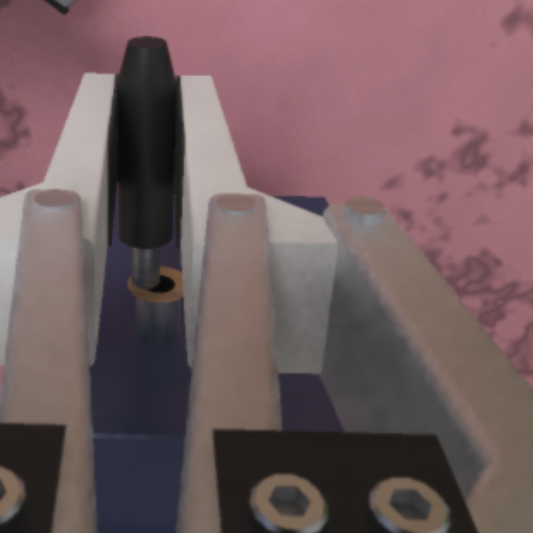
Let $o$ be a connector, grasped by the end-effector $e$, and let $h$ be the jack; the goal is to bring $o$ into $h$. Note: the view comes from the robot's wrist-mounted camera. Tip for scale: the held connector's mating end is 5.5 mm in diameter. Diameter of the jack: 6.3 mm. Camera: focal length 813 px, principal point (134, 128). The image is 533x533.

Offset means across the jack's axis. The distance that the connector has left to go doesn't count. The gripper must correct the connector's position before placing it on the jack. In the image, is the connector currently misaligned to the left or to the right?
To the left
